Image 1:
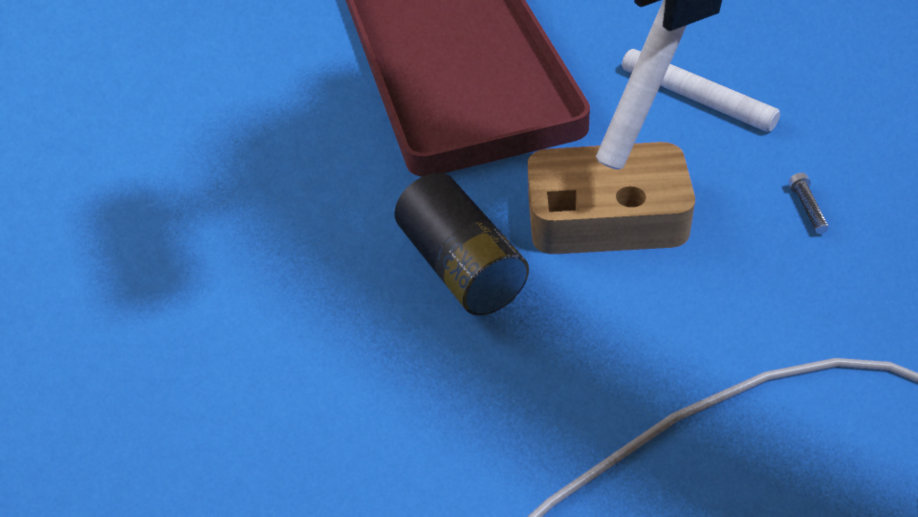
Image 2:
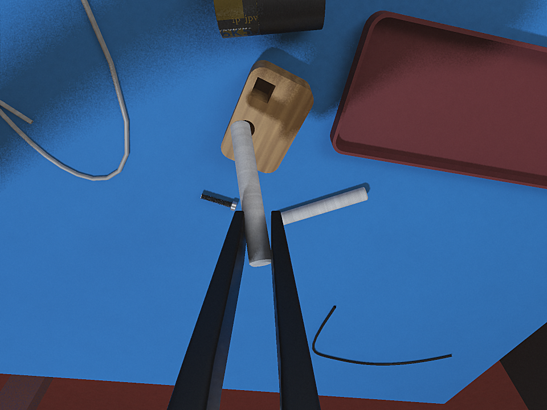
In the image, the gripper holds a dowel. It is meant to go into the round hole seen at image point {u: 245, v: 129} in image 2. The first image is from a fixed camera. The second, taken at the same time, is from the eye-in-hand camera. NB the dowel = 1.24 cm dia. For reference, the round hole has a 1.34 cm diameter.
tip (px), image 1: (608, 164)
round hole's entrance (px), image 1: (630, 196)
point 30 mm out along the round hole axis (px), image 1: (635, 145)
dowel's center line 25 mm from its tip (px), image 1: (633, 108)
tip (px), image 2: (240, 125)
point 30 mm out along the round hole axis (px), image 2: (242, 147)
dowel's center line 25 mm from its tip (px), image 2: (245, 160)
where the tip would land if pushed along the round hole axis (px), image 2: (243, 110)
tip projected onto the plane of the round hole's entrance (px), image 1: (606, 208)
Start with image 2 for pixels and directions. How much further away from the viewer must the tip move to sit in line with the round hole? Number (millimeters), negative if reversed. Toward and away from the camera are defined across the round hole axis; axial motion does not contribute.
12.8
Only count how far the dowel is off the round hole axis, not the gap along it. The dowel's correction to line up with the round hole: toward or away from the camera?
Away
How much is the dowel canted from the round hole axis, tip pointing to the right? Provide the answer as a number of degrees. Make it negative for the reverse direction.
-17
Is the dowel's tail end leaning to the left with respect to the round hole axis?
no
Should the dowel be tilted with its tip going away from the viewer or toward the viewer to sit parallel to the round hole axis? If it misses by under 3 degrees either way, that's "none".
away
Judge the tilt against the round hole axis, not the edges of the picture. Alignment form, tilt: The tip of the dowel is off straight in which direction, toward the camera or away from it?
The tip is off straight by 29° toward the camera.
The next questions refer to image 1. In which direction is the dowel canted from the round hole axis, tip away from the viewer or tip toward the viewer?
toward
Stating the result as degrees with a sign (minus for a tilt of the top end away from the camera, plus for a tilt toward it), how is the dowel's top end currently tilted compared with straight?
-28°
